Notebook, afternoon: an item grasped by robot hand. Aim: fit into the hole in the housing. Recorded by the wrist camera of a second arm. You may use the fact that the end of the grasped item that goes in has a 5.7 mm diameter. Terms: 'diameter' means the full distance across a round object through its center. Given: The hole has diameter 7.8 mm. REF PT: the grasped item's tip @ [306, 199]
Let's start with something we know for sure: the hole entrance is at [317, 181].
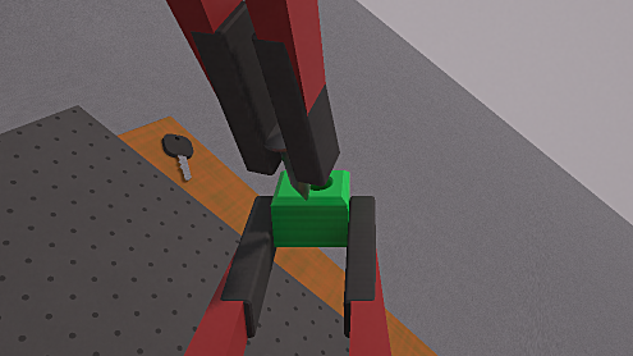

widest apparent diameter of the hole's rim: 27 px
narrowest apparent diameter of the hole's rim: 14 px
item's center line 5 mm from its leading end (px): [303, 188]
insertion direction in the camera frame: [0.00, 0.92, 0.38]
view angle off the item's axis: 38°

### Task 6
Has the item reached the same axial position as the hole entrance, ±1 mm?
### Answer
yes
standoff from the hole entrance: 0.3 mm
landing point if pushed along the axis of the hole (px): [306, 200]

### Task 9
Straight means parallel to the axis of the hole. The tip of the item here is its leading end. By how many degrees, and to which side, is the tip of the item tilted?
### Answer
8° to the right

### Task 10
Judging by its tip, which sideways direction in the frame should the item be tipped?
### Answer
Left

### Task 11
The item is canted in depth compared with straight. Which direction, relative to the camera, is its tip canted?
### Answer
Away from the camera

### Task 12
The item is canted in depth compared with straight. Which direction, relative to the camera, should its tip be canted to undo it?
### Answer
Toward the camera

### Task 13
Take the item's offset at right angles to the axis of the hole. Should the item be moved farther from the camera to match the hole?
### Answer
Yes
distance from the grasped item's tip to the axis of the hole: 9.5 mm
